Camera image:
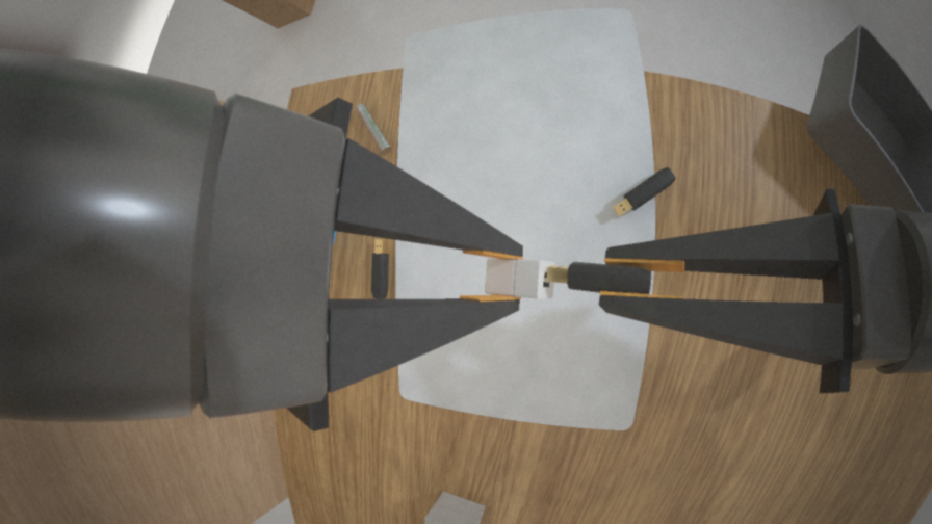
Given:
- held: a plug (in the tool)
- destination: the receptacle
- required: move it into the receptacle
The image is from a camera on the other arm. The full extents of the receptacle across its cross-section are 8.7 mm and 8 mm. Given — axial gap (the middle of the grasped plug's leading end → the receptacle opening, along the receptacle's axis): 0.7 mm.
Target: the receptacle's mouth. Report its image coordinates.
[546, 279]
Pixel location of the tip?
[549, 272]
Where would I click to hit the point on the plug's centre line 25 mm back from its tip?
[595, 277]
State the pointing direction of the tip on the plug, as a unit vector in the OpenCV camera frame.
[-0.82, -0.08, 0.57]
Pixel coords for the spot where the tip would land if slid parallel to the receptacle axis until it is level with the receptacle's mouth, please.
[548, 272]
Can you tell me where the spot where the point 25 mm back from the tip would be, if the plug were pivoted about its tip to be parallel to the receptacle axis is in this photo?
[595, 275]
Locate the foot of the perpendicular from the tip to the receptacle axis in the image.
[547, 280]
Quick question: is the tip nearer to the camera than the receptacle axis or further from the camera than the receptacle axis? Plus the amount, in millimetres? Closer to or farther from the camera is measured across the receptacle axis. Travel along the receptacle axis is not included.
1 mm further
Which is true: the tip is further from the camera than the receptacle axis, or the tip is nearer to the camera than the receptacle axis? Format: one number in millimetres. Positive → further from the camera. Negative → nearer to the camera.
1
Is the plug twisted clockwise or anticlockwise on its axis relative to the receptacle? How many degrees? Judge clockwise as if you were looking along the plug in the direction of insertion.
Hard to tell from this view: somewhere between 1.0° clockwise and 30.0° anticlockwise. I'd look again from closer, or from another side.
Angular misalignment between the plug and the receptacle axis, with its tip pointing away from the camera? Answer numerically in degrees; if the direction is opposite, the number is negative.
-3.2
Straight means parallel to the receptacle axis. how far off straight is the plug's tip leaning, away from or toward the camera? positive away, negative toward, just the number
-3.2°
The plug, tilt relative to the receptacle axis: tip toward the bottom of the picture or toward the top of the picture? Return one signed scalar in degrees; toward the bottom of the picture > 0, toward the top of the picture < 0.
-2.8
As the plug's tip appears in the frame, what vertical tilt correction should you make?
Tip tilted down
